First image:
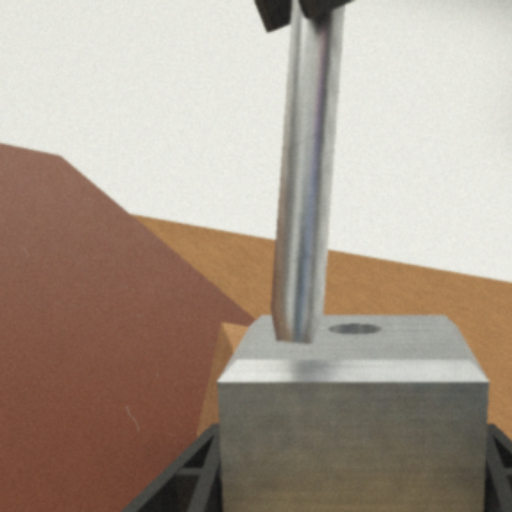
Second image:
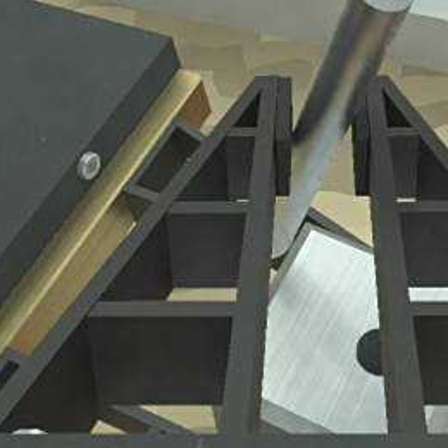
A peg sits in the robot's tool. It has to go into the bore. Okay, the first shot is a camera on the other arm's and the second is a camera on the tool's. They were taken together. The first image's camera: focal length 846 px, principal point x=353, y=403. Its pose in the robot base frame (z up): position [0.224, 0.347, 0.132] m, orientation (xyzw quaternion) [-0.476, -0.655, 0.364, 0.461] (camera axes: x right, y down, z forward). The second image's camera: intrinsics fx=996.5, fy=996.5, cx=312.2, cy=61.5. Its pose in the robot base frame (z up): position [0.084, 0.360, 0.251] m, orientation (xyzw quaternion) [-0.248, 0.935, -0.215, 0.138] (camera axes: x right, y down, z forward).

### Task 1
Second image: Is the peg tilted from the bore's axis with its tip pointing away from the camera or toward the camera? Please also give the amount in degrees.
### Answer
away, 11 deg
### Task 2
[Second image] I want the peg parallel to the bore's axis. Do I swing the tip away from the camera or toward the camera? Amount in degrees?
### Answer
toward, 11 deg
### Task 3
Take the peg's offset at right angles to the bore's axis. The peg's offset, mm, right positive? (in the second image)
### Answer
-16.7 mm
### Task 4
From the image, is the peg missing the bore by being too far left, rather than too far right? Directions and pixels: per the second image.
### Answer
Yes
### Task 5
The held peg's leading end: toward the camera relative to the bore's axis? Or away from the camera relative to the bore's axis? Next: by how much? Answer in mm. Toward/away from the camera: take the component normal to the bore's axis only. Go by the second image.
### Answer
away, 15.6 mm
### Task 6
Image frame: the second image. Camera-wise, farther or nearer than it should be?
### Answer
Farther
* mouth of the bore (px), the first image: x=355, y=328
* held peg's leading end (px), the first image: x=294, y=343
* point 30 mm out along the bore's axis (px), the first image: x=355, y=96
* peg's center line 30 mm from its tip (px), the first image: x=313, y=71
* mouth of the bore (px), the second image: x=381, y=351
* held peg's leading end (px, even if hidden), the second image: x=267, y=246
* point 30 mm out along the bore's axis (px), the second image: x=391, y=243
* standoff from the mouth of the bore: 2.9 mm
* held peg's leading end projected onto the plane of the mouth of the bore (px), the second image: x=268, y=256
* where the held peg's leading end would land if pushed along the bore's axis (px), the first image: x=295, y=368
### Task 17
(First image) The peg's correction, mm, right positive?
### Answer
7.5 mm
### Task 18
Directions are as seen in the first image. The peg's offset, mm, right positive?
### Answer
-7.5 mm
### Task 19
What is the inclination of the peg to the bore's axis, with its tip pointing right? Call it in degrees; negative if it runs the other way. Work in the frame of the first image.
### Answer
-5
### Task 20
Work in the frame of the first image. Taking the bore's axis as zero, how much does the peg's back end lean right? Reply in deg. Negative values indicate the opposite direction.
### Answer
5
